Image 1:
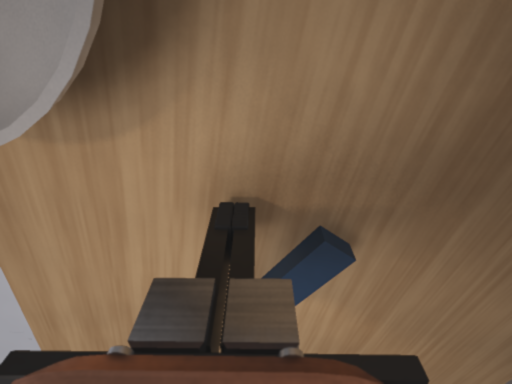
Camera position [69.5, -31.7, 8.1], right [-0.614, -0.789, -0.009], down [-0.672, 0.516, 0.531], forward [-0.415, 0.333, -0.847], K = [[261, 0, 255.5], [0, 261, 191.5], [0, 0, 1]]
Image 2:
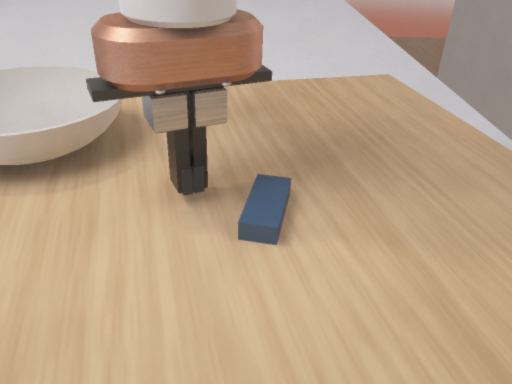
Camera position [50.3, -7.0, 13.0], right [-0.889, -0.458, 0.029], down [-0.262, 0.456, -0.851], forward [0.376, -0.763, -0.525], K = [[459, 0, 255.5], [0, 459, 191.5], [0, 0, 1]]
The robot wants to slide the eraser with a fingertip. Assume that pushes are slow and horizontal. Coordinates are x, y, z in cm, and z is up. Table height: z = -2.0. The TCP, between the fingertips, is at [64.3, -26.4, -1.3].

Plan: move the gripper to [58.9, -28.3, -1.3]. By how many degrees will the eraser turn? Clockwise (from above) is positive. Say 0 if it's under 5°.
52

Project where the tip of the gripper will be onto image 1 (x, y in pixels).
[331, 267]
